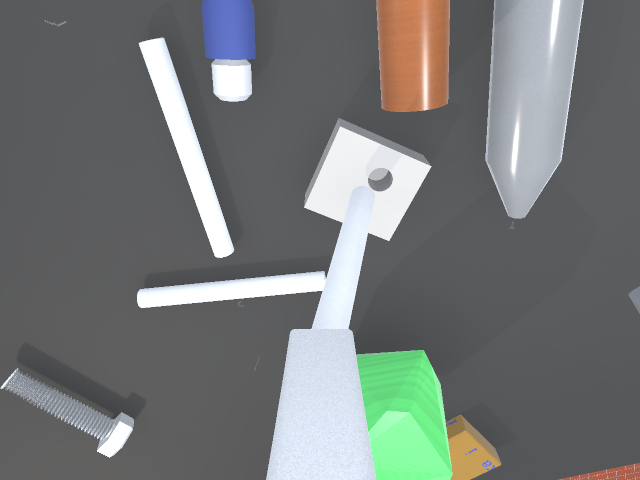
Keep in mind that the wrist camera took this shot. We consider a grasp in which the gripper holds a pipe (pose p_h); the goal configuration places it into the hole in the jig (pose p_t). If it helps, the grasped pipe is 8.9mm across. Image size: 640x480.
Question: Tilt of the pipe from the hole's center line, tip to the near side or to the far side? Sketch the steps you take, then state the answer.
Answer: Tip at (363, 196)
50 mm back along its center line: (340, 286)
If it were straight, that would be at (378, 266)
The difference has a component of 13.2 px to the far side
At about 3.12 px/mm, that's 13.2 / 3.12 = 4.2 mm
Its back end leans asin(4.2 / 50) = 5° that way, so its tip points to the near side
Answer: Near side
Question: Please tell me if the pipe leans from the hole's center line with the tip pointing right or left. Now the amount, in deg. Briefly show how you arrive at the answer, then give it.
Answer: Tip at (363, 196)
50 mm back along its center line: (340, 286)
If it were straight, that would be at (378, 266)
The difference has a component of 43.7 px left
At about 3.66 px/mm, that's 43.7 / 3.66 = 11.9 mm
Its back end leans asin(11.9 / 50) = 14° that way, so its tip points right
Answer: 14 degrees right
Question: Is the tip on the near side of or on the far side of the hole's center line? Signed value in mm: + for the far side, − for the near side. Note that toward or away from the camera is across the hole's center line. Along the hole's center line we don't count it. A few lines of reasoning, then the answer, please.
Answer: Tip at (363, 196), hole at (380, 179)
Gap along the axis ≈ 7.5 mm
Pushed straight in, it lands at (361, 189)
Its miss has a component of 3.6 px to the far side
Scale that way ≈ 2.44 px/mm
Offset = 3.6 / 2.44 = 1.5 mm
Answer: 1.5
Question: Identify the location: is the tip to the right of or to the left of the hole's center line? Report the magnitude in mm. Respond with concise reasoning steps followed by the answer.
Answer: Tip at (363, 196), hole at (380, 179)
Gap along the axis ≈ 7.5 mm
Pushed straight in, it lands at (361, 189)
Its miss has a component of 20.9 px left
Scale that way ≈ 2.64 px/mm
Offset = 20.9 / 2.64 = 7.9 mm
Answer: 7.9 mm left
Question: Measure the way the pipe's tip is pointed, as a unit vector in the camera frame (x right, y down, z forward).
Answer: [0.20, -0.58, 0.79]
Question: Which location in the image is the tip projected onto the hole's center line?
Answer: (382, 186)
